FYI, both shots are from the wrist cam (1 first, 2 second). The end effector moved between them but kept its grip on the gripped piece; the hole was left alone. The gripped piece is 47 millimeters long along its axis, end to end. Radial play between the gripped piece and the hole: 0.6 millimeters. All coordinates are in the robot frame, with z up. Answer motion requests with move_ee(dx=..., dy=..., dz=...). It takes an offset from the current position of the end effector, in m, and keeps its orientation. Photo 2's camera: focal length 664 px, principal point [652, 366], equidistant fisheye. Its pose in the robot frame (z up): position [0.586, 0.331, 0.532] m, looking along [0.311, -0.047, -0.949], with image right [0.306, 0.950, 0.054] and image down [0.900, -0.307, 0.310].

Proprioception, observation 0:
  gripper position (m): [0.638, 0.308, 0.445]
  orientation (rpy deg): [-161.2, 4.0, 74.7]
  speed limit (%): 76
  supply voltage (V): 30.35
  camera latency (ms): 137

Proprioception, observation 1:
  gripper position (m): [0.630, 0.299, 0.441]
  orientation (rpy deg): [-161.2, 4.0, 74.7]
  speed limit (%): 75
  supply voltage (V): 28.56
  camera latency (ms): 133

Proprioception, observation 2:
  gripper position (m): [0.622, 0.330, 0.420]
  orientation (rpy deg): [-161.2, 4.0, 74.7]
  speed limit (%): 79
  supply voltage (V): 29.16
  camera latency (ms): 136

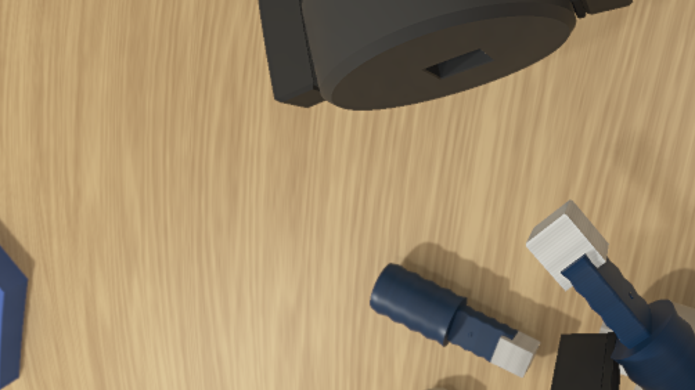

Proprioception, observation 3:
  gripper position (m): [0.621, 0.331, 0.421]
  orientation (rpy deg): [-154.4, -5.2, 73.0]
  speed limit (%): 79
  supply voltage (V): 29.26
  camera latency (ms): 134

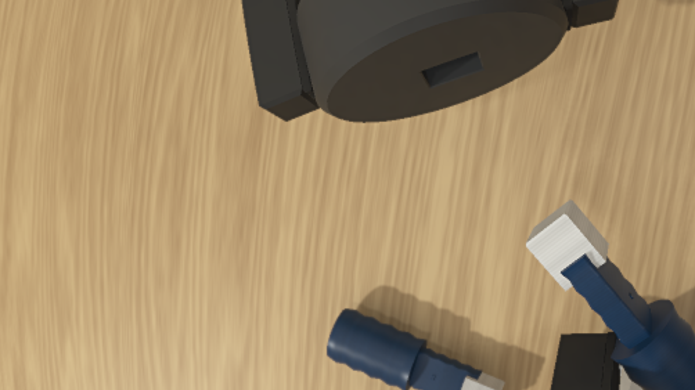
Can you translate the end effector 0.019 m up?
move_ee(dx=0.000, dy=0.000, dz=0.019)

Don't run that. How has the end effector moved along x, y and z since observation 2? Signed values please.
[-0.001, 0.001, 0.001]
